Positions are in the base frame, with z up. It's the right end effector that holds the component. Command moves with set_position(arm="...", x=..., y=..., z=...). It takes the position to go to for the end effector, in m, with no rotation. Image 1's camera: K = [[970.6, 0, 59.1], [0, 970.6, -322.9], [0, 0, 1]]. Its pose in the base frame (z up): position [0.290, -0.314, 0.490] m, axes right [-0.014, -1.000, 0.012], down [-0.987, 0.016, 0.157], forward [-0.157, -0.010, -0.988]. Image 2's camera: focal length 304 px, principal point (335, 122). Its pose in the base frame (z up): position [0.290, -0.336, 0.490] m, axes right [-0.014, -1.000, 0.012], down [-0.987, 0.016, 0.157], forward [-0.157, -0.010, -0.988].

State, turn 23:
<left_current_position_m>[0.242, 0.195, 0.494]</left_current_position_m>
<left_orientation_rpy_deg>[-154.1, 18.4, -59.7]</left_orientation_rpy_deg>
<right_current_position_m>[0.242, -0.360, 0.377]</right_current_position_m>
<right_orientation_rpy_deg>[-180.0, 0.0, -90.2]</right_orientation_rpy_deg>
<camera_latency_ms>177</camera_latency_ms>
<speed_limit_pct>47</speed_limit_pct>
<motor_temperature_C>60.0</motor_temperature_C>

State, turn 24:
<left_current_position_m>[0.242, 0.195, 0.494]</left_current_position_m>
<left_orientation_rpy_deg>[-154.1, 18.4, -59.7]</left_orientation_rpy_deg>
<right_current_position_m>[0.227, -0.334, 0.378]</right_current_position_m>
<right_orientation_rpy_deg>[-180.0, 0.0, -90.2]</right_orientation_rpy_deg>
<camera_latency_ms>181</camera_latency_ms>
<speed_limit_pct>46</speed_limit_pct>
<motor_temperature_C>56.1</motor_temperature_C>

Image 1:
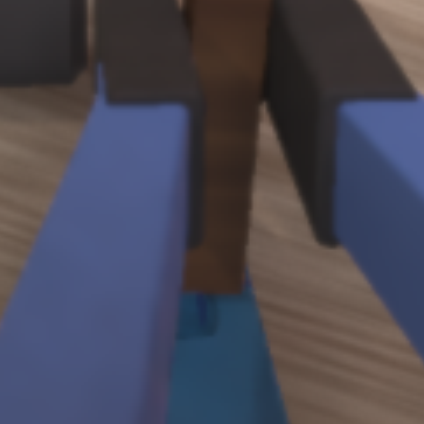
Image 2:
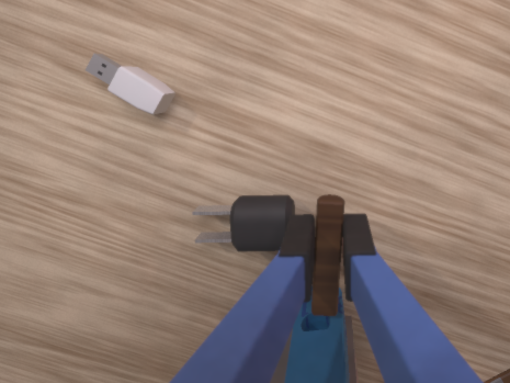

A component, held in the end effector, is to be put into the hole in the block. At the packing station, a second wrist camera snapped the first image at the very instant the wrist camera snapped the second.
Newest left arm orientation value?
[-154.1, 18.4, -59.7]
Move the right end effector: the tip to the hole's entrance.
set_position(arm="right", x=0.221, y=-0.330, z=0.377)
